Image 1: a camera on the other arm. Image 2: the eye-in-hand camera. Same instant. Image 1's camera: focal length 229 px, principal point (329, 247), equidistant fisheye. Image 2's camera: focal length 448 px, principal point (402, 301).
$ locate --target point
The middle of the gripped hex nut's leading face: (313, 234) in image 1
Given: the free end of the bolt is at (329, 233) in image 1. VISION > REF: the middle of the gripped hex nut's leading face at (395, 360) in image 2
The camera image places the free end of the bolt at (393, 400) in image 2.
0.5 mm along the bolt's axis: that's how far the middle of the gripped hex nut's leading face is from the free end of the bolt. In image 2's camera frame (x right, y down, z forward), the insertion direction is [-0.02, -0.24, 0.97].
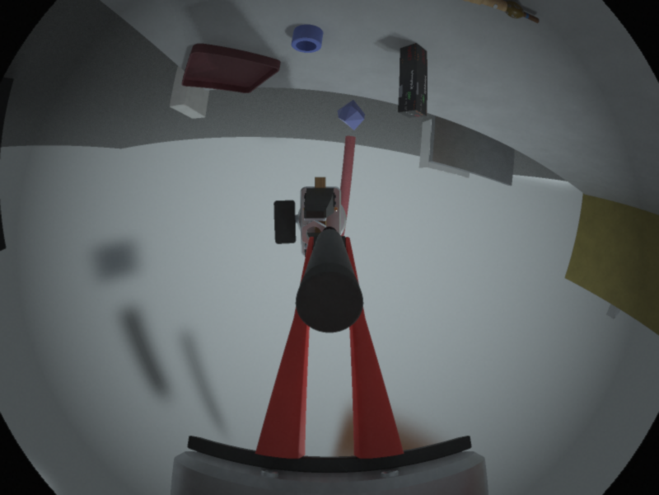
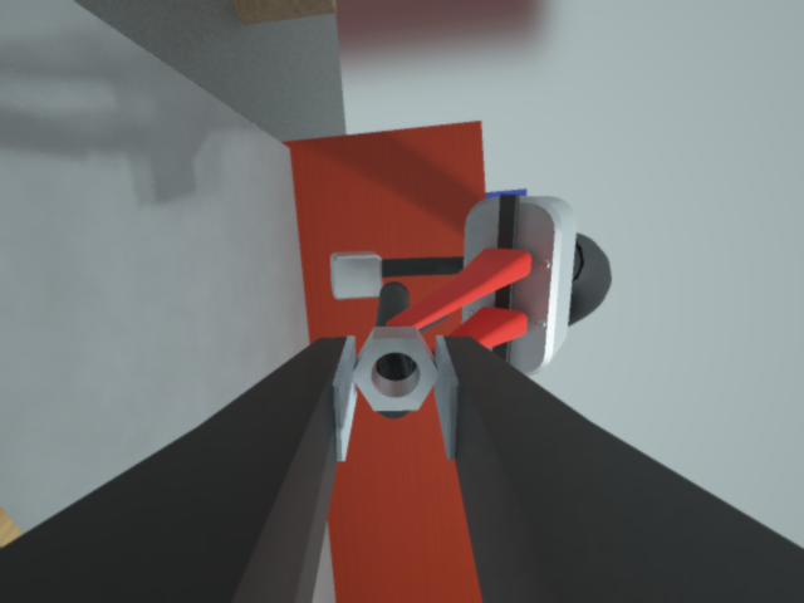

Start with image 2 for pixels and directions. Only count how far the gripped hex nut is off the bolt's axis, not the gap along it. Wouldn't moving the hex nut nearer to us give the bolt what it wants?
No
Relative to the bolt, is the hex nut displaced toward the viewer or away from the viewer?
Toward the viewer
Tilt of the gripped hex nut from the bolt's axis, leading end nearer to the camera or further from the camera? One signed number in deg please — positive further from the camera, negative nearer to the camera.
0
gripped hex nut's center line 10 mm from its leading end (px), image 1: (314, 232)
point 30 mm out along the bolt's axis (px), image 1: (329, 229)
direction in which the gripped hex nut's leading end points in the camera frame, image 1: [0.00, 0.19, -0.98]
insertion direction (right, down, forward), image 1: [0.00, 0.19, -0.98]
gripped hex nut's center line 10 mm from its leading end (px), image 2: (395, 375)
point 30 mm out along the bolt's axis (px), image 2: (393, 465)
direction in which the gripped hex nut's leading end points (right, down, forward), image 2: [-0.02, -0.24, 0.97]
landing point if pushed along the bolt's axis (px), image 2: (395, 359)
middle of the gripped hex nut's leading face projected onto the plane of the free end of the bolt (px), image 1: (313, 234)
